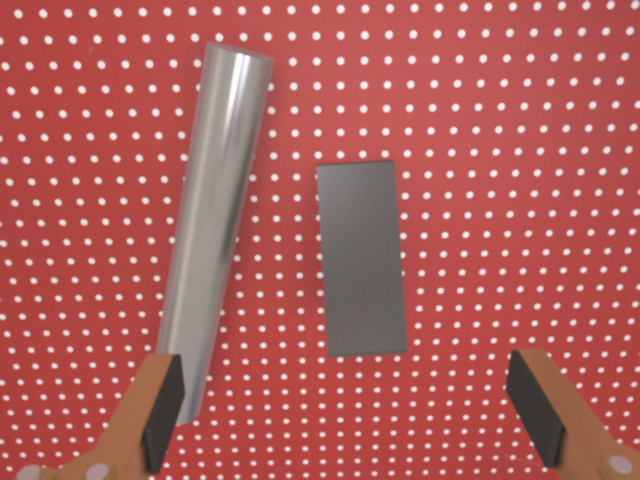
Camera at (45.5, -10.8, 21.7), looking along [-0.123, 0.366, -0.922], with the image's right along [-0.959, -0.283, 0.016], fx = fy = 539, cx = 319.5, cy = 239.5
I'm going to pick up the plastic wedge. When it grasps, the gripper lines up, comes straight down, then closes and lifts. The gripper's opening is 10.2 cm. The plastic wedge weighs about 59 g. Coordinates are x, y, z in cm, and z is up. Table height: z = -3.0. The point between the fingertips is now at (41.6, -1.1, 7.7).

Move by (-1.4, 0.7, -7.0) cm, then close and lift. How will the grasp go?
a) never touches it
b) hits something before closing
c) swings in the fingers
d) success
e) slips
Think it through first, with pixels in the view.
Open fingertips: (246, 295) and (477, 293)
Their height above the table: 3.7 cm
Way in: clear.
Between the pads: nothing. They close 0.5 cm short of it.
Answer: a

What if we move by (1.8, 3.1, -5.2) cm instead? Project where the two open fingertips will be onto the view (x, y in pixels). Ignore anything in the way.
(154, 346) and (396, 343)

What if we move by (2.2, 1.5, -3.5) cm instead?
(138, 335) and (407, 332)

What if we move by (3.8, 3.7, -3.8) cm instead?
(91, 368) and (349, 365)
